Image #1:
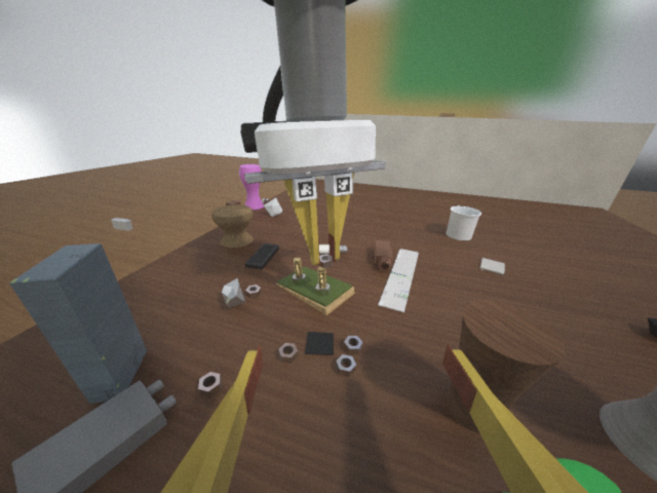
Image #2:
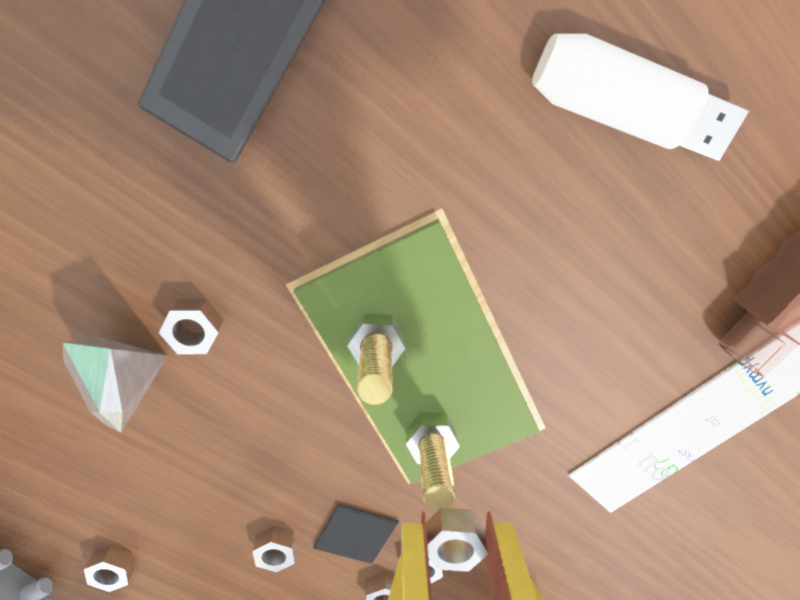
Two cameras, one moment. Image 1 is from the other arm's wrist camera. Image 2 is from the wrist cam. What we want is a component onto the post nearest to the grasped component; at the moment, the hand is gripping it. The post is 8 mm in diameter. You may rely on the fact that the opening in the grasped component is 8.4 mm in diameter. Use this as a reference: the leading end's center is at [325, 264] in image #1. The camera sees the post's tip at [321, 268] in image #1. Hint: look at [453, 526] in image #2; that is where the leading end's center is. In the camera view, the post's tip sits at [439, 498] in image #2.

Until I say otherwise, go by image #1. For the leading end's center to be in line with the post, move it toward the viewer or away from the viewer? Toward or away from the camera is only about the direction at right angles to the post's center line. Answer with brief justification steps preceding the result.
Image #1: leading end at [325, 264], post at [321, 268]
Image #2: leading end at [453, 526], post at [439, 498]
Let g be the gap along the axis, d the offset away from image #1's camera, and s the offset to the right in image #1
s ≈ 4.2 mm
In image #1 it looks 3.5 mm out along the axis: 0.88 g + 0.48 d = 3.5
In image #2 it looks 6.5 mm out along the axis: 0.67 g - 0.65 d + 0.34 s = 6.5
Solving: g = 5.3 mm, d = -2.4 mm
Answer: Away

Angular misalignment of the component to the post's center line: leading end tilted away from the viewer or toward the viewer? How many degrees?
Away, 6°
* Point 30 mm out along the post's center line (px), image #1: [319, 239]
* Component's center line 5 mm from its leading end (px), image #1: [325, 259]
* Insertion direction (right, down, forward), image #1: [0.05, 0.91, 0.40]
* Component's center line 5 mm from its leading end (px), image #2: [455, 544]
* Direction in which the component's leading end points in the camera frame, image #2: [0.02, -0.47, 0.88]
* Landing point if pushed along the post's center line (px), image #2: [451, 510]
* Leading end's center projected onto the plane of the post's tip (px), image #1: [325, 269]

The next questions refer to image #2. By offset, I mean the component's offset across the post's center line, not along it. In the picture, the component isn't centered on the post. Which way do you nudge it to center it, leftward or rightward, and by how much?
Leftward, 2.6 mm
